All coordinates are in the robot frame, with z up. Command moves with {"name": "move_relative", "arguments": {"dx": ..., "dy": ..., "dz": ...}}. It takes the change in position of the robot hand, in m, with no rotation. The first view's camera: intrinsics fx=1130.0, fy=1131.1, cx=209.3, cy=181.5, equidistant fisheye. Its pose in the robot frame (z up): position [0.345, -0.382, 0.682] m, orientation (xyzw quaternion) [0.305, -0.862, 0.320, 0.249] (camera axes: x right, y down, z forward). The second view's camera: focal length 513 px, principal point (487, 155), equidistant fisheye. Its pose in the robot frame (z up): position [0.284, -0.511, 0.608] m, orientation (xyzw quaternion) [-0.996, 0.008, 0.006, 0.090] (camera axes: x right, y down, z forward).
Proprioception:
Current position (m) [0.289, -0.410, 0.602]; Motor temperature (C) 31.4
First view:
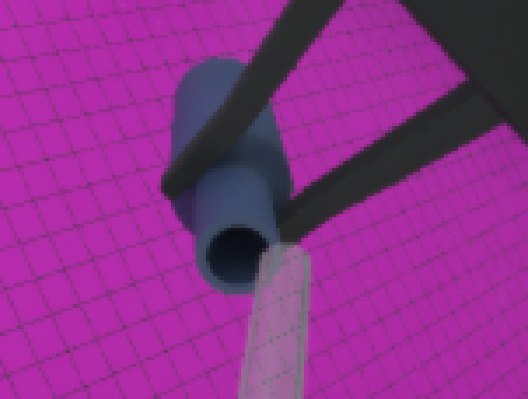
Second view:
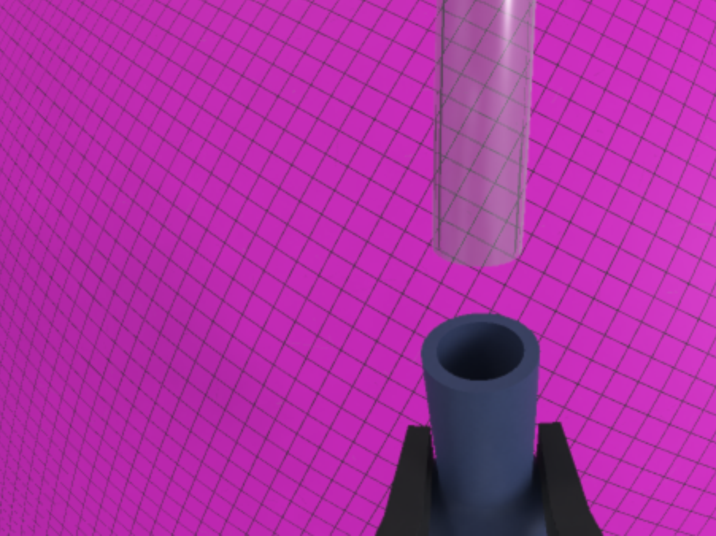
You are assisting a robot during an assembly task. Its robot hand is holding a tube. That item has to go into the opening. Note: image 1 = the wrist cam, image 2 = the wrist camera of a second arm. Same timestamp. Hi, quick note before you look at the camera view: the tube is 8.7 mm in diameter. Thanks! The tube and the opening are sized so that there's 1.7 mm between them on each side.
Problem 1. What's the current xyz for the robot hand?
[0.289, -0.410, 0.602]
